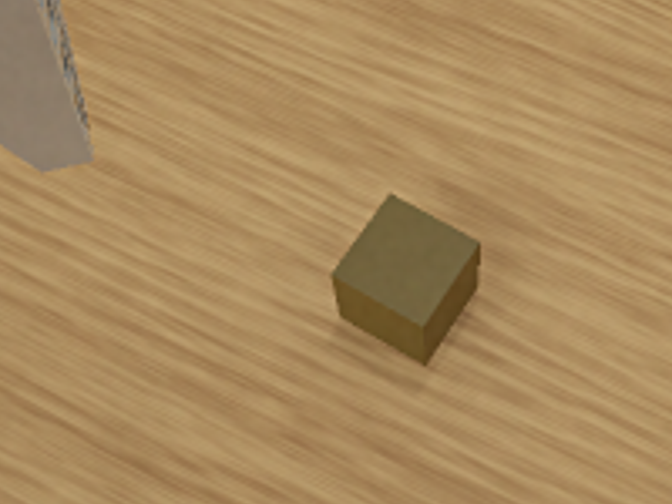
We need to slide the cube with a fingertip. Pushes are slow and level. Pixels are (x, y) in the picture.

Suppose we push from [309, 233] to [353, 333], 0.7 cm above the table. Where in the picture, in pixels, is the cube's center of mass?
[407, 280]

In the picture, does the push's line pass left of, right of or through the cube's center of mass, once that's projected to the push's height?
Left of it

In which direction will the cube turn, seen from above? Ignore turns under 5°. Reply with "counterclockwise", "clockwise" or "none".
counterclockwise
